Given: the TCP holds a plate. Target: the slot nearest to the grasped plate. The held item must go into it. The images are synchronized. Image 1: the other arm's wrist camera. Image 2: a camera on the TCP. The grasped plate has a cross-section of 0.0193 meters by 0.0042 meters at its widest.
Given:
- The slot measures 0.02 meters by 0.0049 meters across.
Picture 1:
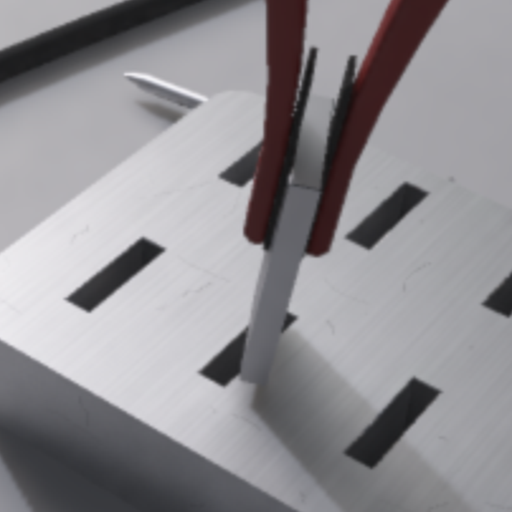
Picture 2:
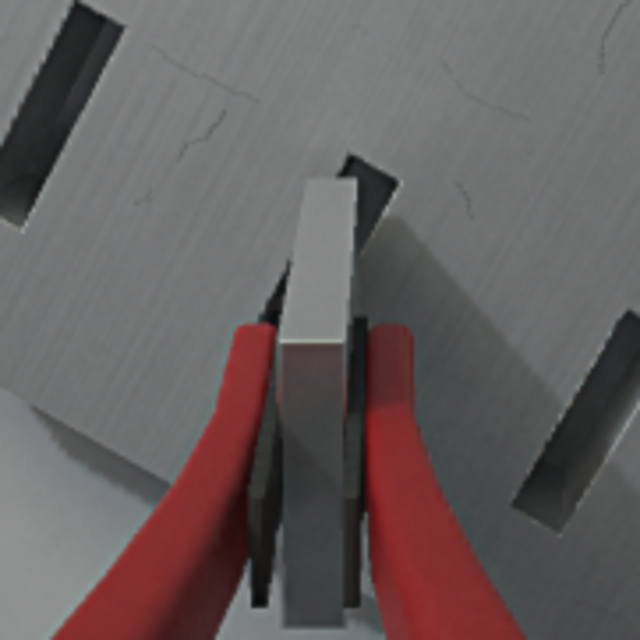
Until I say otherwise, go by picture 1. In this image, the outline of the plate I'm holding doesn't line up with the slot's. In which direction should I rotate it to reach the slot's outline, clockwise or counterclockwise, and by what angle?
Clockwise, 28°.
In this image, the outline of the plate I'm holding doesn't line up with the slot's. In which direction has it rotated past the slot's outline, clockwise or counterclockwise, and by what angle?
Counterclockwise, 28°.
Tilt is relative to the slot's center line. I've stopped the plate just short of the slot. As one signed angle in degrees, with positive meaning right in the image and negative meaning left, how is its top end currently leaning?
6°
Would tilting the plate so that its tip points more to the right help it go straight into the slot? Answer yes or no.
yes
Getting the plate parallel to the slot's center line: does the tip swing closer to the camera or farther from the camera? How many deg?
Closer, 4°
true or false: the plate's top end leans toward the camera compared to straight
true
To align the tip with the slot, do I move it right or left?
Left
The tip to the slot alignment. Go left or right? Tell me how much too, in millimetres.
Left, 2 mm
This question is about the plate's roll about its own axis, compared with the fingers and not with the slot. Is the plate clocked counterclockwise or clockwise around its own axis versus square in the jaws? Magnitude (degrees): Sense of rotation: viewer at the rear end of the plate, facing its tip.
0°
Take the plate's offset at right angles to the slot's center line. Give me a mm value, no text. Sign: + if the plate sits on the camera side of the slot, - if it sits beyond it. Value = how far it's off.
1
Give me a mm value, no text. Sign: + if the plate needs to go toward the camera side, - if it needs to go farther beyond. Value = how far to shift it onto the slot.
-1
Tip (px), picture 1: [260, 337]
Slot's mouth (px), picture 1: [249, 344]
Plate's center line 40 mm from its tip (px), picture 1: [311, 144]
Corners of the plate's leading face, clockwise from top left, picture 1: [254, 291], [280, 296], [265, 387], [238, 381]
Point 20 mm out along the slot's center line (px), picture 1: [257, 247]
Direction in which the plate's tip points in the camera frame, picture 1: [-0.15, 0.63, 0.76]
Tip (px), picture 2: [333, 290]
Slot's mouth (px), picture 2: [318, 269]
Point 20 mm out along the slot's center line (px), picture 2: [277, 327]
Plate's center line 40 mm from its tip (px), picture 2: [313, 482]
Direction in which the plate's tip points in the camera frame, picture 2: [0.00, -0.22, 0.97]
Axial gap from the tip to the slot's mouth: 3 mm
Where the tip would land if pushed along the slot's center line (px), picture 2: [338, 282]
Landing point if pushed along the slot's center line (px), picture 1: [258, 350]
